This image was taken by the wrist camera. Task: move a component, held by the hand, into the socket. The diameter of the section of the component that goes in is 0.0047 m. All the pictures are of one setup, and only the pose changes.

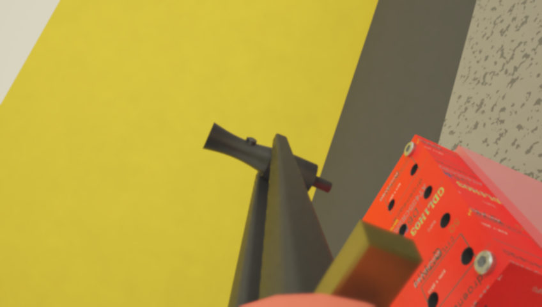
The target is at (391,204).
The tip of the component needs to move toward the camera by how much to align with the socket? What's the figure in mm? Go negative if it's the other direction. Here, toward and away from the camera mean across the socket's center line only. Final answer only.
-0.7
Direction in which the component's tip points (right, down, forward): [0.91, 0.39, 0.15]

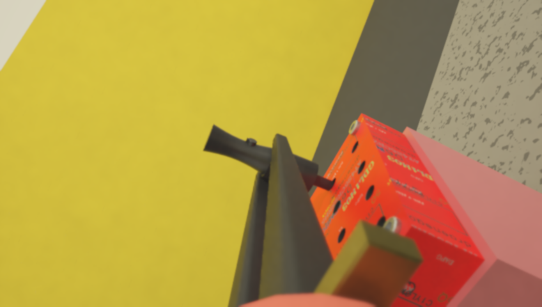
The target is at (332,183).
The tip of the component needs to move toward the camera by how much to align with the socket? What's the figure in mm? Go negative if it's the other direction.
0.4
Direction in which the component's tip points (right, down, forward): [0.91, 0.37, 0.17]

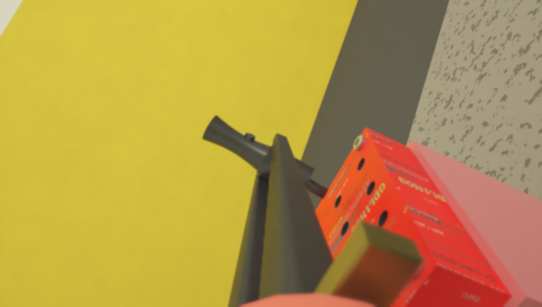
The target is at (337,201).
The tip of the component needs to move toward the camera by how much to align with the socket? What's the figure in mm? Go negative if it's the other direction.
1.4
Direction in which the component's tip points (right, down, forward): [0.87, 0.50, -0.05]

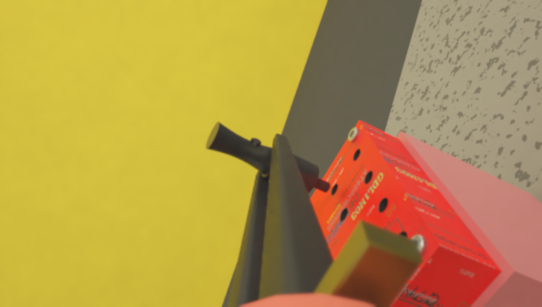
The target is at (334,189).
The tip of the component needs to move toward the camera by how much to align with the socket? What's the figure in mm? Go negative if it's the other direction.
-1.1
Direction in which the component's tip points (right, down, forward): [0.86, 0.40, 0.32]

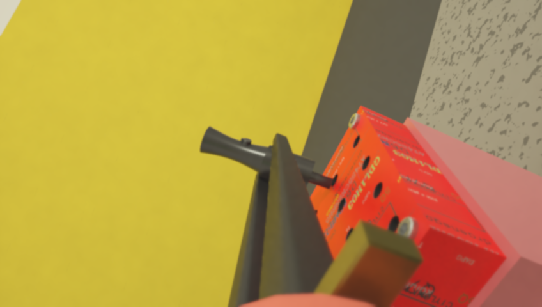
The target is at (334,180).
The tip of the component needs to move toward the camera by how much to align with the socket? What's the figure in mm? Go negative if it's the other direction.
0.0
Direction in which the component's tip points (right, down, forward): [0.94, 0.33, -0.08]

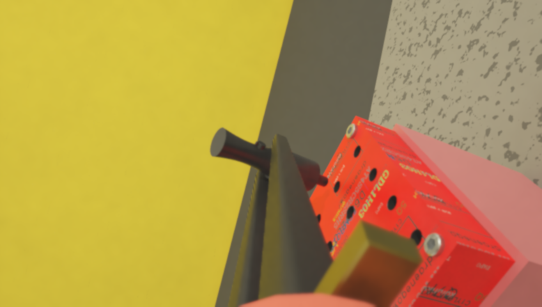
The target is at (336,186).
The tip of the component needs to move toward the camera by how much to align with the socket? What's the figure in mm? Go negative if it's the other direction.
2.9
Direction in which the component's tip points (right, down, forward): [0.81, 0.31, 0.51]

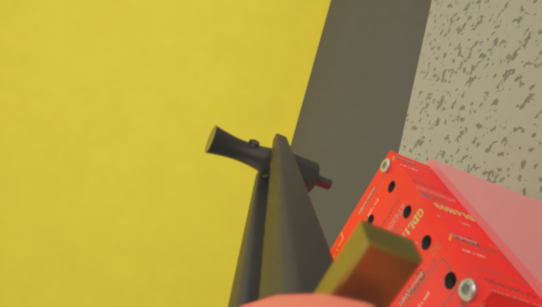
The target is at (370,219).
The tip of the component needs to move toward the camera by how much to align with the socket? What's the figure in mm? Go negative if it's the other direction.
-3.6
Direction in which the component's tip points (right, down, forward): [0.89, 0.35, 0.30]

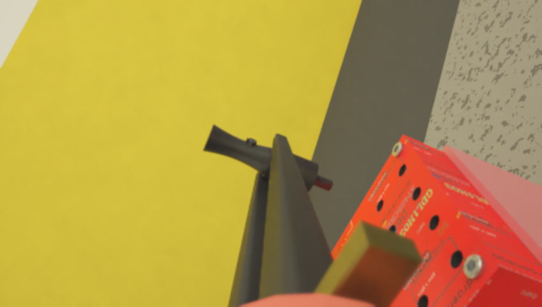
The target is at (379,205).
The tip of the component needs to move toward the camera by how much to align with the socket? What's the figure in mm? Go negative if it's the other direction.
0.0
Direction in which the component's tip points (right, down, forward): [0.91, 0.37, 0.17]
